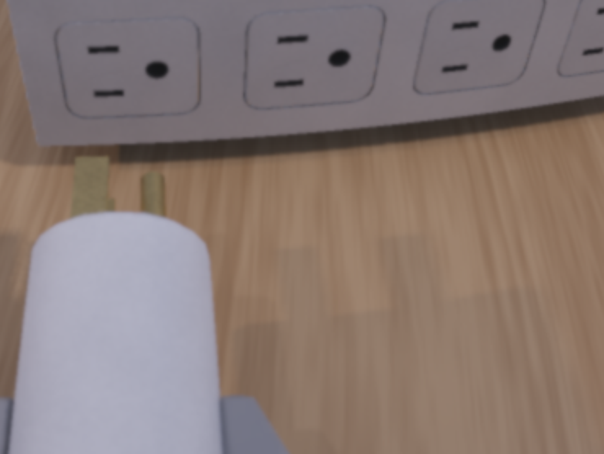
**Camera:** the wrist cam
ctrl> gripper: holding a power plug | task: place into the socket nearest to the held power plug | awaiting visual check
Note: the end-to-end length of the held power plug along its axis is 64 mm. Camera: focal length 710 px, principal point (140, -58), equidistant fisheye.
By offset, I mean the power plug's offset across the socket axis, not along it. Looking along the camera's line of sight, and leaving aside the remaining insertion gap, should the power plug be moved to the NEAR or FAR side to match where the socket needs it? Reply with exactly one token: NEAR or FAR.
NEAR
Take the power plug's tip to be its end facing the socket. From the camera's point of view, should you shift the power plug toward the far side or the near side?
The near side
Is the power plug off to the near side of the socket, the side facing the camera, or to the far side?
far
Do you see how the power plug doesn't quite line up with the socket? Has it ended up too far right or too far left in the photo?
It's ended up too far left.
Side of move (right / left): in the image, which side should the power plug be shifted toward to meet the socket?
Right
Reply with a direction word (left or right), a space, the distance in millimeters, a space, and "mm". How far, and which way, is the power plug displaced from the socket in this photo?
left 1 mm
